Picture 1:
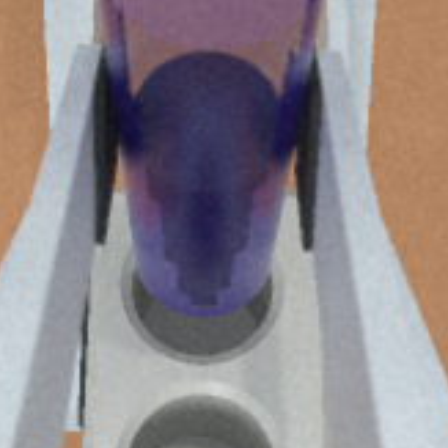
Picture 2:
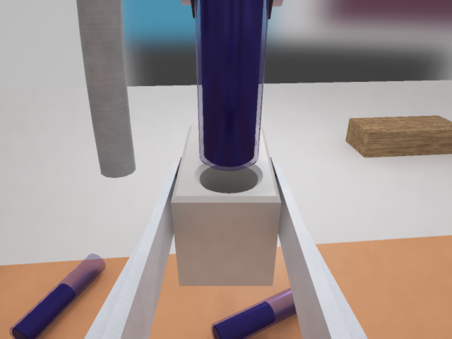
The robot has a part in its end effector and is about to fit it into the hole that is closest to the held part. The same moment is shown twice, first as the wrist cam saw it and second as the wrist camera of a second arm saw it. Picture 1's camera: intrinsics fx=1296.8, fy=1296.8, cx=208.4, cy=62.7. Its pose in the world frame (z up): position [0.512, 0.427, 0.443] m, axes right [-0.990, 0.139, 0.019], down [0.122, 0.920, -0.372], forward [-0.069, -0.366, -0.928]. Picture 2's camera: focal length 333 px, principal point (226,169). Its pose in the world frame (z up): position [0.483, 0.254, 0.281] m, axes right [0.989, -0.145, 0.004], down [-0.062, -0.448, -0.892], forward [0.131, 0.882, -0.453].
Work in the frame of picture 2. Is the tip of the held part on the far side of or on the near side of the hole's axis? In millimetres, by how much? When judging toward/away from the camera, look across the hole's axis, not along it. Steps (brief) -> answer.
Picture 2: leading end at (228,157), hole at (228,174)
Picture 1: leading end at (203,250), hole at (202,282)
Let g be the gap along the axis, d the offset away from picture 2's camera, and s the offset to the right in picture 2
s ≈ 0.0 mm
In picture 2 it looks 6.7 mm out along the axis: 0.86 g + 0.52 d = 6.7
In picture 1 it looks 5.4 mm out along the axis: 0.27 g - 0.96 d - 0.05 s = 5.4
Solving: g = 9.6 mm, d = -2.9 mm
Final answer: 2.9 mm to the near side
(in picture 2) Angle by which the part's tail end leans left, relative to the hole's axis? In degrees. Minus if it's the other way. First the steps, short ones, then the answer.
Leading end at (228,157)
50 mm back along its center line: (231,23)
If it were straight, that would be at (229,23)
The difference has a component of 1.8 px right
At about 3.03 px/mm, that's 1.8 / 3.03 = 0.6 mm
Its tail end leans asin(0.6 / 50) = 1° that way, so its leading end points left
Final answer: -1
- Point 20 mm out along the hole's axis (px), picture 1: (204,249)
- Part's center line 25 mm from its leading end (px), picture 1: (205,202)
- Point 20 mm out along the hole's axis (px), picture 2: (228,130)
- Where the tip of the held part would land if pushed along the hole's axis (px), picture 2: (228,177)
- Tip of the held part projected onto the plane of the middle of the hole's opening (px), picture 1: (202,266)
